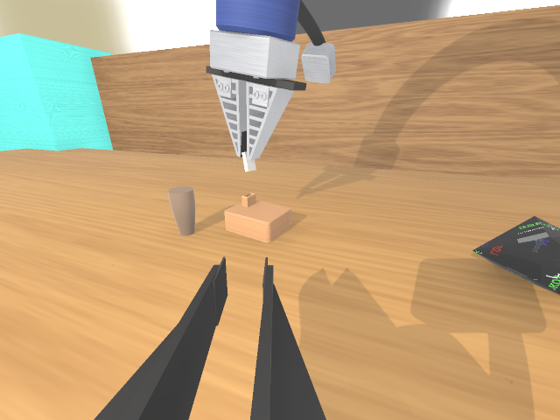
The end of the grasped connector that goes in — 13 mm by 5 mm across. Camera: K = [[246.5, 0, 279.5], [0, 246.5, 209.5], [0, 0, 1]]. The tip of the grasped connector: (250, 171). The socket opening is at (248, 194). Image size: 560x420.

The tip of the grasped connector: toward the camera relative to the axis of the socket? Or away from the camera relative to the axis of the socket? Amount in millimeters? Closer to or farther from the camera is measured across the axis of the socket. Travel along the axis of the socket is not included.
Can't tell exactly from this view: somewhere between 7 mm toward and 9 mm away. I'd look again from closer, or from another side.
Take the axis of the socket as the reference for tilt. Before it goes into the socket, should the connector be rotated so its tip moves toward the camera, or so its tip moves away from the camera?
It should be rotated so its tip moves away from the camera.
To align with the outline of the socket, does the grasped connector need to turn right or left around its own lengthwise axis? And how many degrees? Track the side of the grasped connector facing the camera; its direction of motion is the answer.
Can't tell exactly from this view: somewhere between 8° left and 32° right. I'd look again from closer, or from another side.
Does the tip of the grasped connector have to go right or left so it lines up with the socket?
Left
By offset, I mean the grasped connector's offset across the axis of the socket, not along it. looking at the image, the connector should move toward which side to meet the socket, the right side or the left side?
the left side
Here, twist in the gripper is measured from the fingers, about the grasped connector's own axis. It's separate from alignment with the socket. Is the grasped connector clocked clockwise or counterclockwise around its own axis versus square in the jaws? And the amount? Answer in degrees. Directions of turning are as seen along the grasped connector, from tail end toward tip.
Hard to tell from this view: probably between 30° clockwise and 10° counterclockwise. A closer look or another angle would help.
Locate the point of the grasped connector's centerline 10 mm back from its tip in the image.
(249, 162)
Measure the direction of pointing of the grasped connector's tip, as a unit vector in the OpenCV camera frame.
[0.14, 0.97, 0.19]
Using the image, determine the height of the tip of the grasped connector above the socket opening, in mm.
29 mm
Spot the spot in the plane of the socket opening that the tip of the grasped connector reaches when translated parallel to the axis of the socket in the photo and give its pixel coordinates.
(251, 195)
